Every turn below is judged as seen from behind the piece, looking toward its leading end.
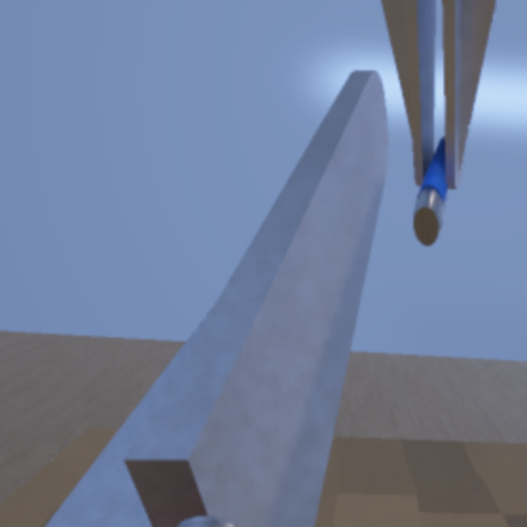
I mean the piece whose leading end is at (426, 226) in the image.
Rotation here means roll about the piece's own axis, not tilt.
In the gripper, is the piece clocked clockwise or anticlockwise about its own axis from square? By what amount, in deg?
Anticlockwise, 5°
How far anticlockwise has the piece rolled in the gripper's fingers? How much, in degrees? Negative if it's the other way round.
5
